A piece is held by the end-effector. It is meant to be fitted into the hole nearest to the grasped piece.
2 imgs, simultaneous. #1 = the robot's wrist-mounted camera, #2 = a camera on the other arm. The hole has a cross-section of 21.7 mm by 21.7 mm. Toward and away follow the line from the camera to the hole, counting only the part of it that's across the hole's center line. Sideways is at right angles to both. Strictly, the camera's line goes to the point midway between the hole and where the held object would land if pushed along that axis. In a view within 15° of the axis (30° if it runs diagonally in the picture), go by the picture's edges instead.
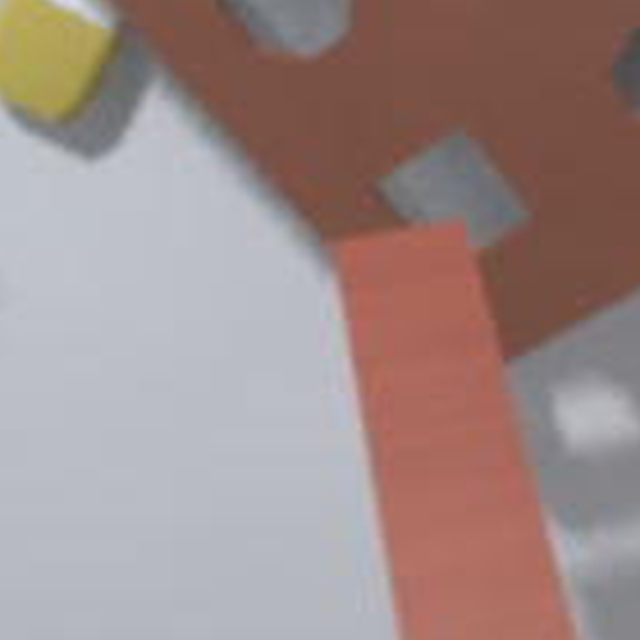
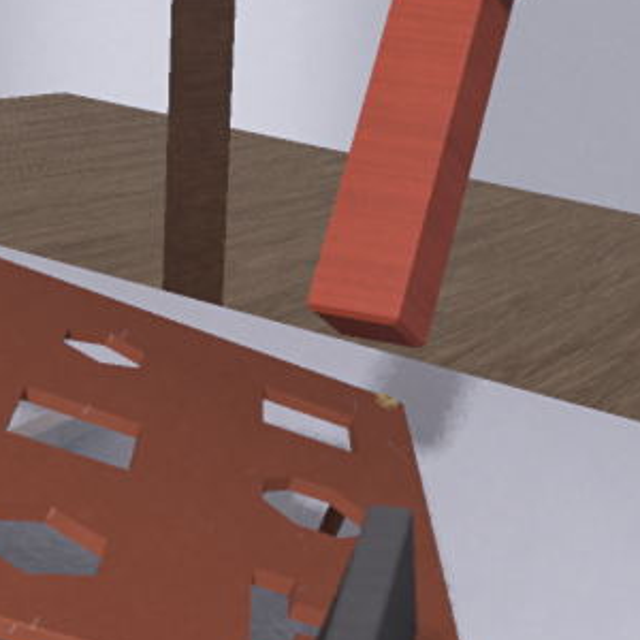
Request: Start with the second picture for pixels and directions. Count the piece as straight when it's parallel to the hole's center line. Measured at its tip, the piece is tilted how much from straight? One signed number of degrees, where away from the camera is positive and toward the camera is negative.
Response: -27.4°
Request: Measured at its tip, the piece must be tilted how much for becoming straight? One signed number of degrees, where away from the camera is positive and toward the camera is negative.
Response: +27.4°
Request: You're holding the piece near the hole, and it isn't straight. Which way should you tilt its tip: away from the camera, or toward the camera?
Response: away
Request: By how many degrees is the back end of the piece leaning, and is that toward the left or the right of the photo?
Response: 8.3°, toward the left.
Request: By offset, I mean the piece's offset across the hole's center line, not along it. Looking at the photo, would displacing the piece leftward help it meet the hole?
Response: Yes
